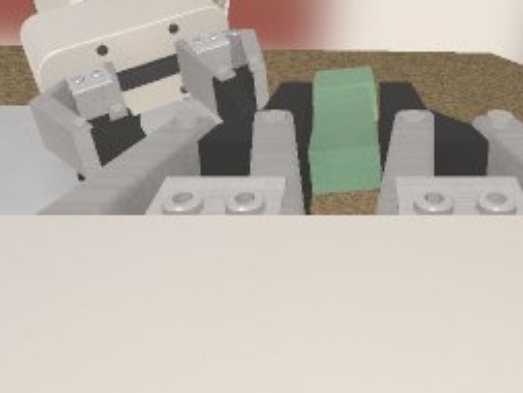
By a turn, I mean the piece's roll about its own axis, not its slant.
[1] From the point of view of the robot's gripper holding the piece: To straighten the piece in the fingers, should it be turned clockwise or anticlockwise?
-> clockwise
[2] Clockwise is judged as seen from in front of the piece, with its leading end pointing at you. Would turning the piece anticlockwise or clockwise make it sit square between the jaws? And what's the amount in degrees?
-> anticlockwise, 5.3°
